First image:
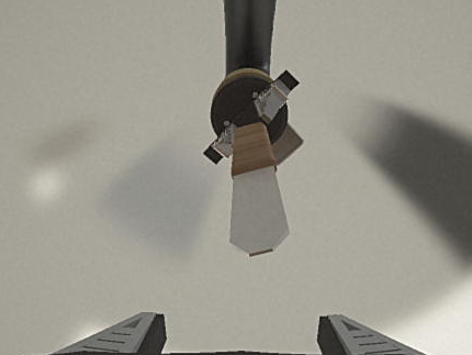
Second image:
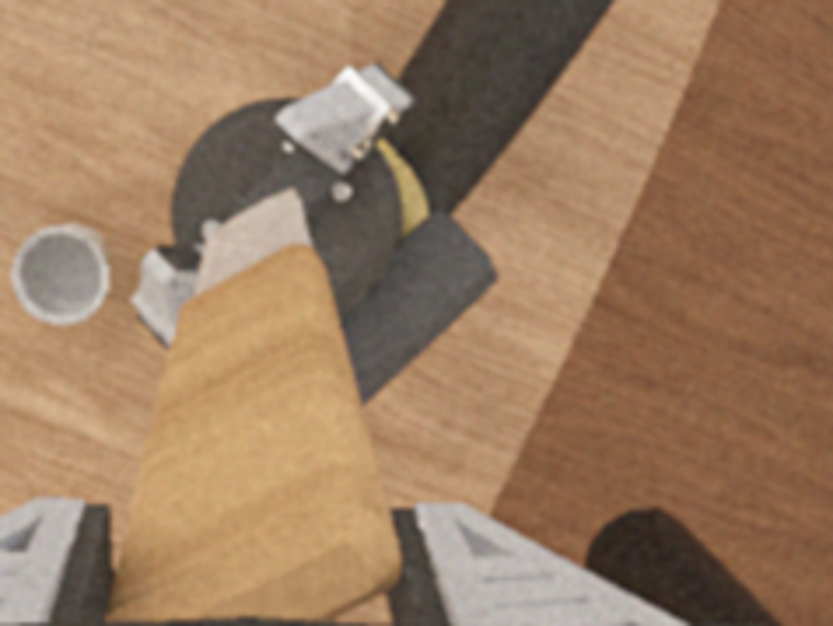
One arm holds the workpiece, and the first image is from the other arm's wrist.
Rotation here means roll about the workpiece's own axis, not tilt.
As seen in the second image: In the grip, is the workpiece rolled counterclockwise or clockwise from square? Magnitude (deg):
counterclockwise, 31 degrees
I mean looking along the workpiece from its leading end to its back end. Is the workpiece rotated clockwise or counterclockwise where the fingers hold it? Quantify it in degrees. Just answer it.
clockwise, 31 degrees
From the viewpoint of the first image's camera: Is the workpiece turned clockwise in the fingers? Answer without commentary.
yes
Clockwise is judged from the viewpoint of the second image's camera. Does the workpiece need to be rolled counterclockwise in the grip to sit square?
no
